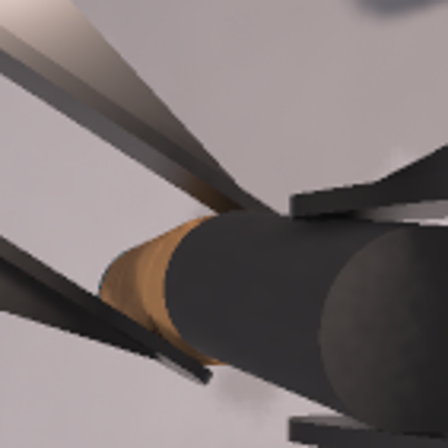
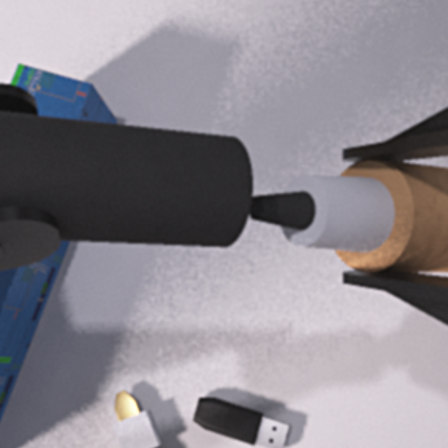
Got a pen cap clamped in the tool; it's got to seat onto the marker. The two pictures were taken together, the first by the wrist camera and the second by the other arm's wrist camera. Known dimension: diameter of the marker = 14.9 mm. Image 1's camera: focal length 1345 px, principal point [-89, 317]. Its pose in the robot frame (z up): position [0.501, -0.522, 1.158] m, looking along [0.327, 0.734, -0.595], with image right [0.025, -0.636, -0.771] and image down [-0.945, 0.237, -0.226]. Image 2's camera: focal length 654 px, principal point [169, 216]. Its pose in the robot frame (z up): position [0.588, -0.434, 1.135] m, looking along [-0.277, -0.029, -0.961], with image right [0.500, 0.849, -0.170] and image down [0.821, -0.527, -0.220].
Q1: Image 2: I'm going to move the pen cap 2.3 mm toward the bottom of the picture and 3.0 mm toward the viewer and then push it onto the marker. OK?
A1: No. That move goes the wrong way. Tilt the pen cap's tail end 10 degrees toward the viewer, pivoting on its leading end. Move the pen cap 2.3 mm toward the bottom of the picture and 3.0 mm away from the viewer. Then push it straight on.

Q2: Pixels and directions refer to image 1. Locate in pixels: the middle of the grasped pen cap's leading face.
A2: [236, 286]

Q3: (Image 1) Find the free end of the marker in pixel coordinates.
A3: [255, 286]

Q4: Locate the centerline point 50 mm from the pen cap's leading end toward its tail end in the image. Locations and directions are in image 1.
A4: [423, 331]

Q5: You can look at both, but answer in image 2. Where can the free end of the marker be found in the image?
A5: [255, 207]

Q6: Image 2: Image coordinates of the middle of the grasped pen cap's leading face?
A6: [228, 192]

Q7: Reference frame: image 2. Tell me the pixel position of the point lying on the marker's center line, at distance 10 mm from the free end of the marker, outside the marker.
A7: [208, 204]

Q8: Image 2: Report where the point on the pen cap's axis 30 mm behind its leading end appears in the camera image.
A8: [47, 178]

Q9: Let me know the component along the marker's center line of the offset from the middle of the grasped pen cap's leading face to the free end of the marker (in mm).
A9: 8.2 mm

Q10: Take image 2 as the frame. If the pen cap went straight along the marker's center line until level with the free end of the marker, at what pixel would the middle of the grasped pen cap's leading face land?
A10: [266, 195]

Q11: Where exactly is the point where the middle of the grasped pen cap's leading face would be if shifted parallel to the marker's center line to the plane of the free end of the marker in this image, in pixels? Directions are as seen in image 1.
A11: [225, 288]

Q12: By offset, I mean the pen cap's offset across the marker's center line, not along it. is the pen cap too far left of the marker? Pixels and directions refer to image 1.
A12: yes

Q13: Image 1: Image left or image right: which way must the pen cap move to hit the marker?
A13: Image right

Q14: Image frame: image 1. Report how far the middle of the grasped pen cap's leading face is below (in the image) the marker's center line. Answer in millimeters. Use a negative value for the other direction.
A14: +0.2
